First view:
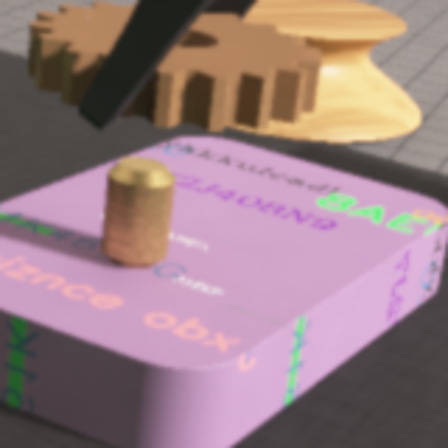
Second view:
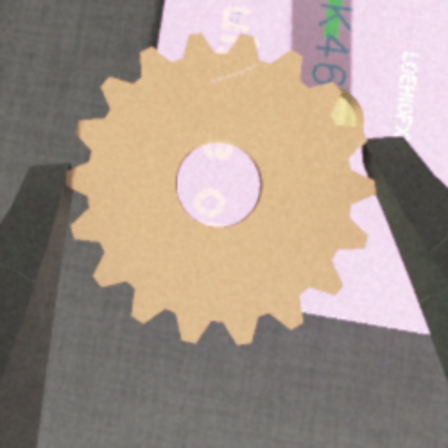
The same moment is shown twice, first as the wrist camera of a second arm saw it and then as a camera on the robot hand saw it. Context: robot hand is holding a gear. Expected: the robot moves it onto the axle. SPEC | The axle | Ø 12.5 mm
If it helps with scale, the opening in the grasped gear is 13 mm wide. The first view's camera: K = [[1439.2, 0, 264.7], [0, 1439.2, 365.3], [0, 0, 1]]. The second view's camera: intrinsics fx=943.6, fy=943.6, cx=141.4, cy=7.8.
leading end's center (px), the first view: x=173, y=86
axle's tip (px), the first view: x=142, y=164
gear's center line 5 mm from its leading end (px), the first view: x=176, y=55
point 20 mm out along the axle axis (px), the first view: x=153, y=55
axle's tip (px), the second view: x=331, y=118
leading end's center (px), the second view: x=218, y=184
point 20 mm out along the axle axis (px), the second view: x=347, y=106
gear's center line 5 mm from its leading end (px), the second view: x=218, y=183
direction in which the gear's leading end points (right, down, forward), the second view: [0.07, 0.21, 0.98]
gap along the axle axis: 21 mm
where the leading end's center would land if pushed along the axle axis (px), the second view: x=216, y=187
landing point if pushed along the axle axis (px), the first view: x=160, y=211
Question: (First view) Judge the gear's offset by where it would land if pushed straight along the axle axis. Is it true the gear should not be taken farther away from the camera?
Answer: No
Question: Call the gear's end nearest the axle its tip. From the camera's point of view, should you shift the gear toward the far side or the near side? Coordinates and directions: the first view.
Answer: The far side
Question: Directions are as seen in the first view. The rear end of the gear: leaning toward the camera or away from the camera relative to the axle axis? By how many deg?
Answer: 0°
